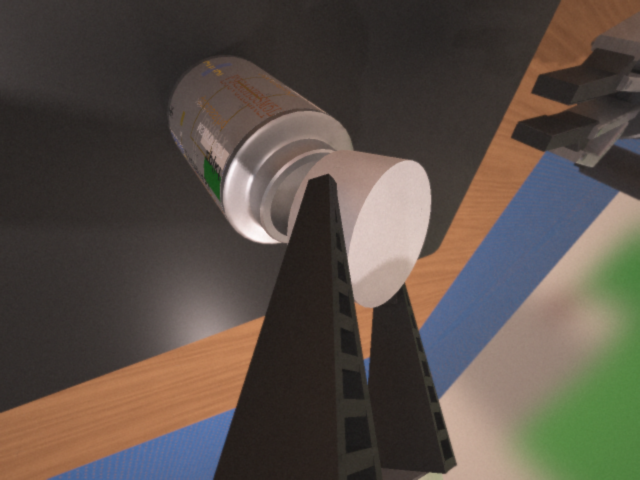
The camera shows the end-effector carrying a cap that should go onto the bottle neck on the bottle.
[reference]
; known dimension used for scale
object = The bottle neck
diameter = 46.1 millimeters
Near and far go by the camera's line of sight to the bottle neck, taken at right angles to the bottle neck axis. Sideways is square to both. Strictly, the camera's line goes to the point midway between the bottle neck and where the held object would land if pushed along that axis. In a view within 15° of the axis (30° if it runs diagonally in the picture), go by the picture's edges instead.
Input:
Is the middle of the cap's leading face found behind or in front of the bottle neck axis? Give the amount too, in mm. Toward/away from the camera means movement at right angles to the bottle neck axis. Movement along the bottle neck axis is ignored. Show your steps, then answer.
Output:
Leading end at (335, 218), bottle neck at (310, 200)
Gap along the axis ≈ 19.4 mm
Pushed straight on, it lands at (309, 192)
Its miss has a component of 7.0 px toward the viewer
Scale that way ≈ 1.65 px/mm
Offset = 7.0 / 1.65 = 4.2 mm
Answer: in front, 4.2 mm
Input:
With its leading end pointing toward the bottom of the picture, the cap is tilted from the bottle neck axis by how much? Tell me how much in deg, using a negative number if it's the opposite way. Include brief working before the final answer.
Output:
Leading end at (335, 218)
20 mm back along its center line: (380, 232)
If it were straight, that would be at (368, 250)
The difference has a component of 20.9 px toward the top of the picture
At about 2.91 px/mm, that's 20.9 / 2.91 = 7.2 mm
Its back end leans asin(7.2 / 20) = 21° that way, so its leading end points toward the bottom of the picture
Answer: 21
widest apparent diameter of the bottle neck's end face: 105 px
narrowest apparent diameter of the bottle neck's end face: 72 px
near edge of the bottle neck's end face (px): (281, 172)
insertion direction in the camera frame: [-0.54, -0.59, 0.60]
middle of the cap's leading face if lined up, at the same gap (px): (336, 226)
